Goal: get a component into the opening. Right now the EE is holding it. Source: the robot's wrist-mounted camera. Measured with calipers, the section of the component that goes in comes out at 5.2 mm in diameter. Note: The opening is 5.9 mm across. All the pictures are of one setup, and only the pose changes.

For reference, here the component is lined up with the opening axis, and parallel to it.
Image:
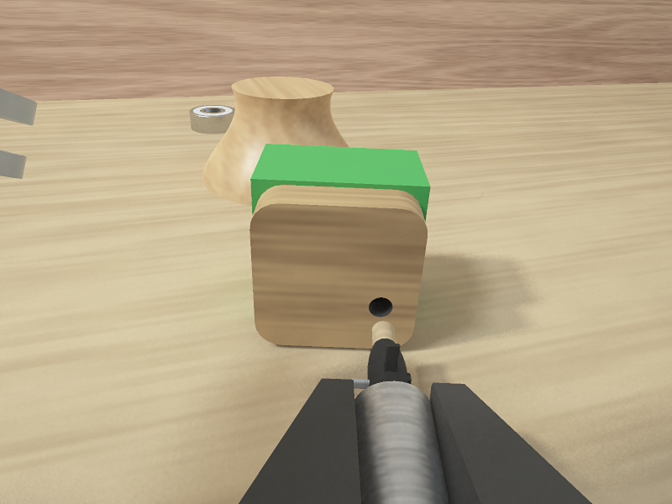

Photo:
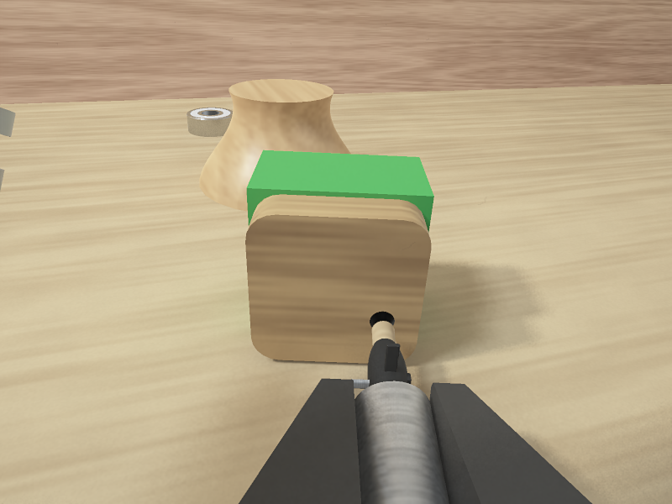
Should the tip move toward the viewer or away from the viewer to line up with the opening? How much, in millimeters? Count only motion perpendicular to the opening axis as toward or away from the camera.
0.0 mm

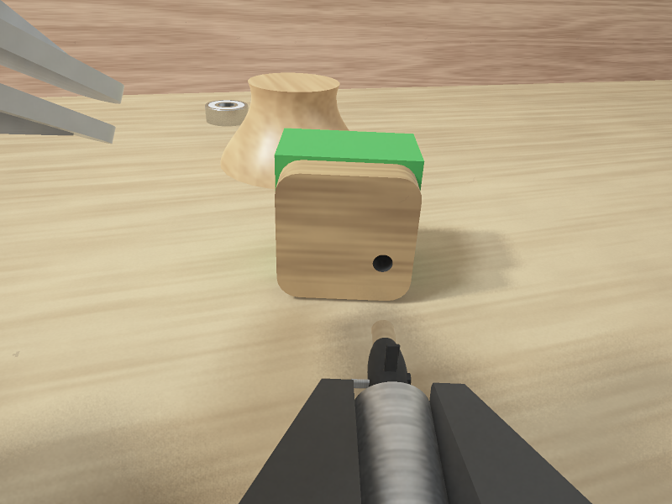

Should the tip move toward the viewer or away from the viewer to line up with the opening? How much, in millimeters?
3.7 mm away

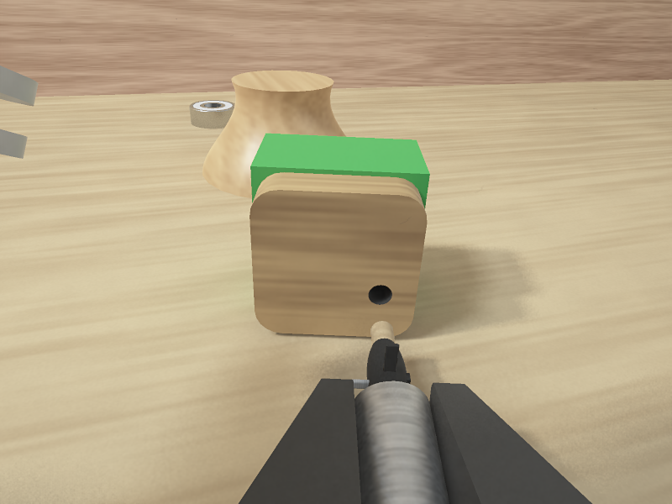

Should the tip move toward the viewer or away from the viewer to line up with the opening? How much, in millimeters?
2.4 mm toward

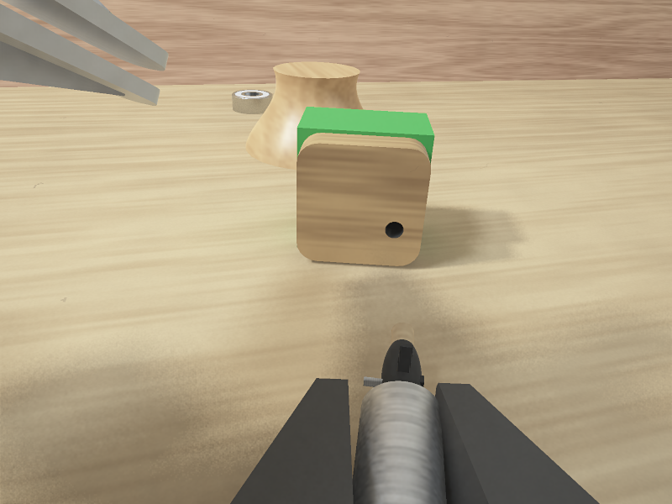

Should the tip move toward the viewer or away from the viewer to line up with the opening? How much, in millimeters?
0.2 mm toward

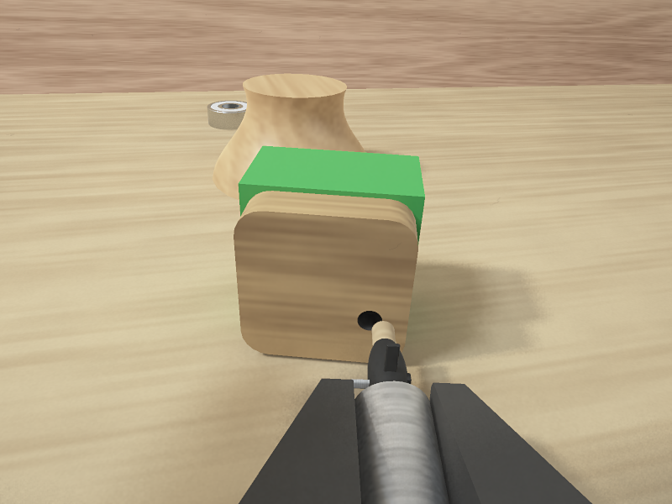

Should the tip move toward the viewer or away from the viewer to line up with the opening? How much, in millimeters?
0.3 mm toward
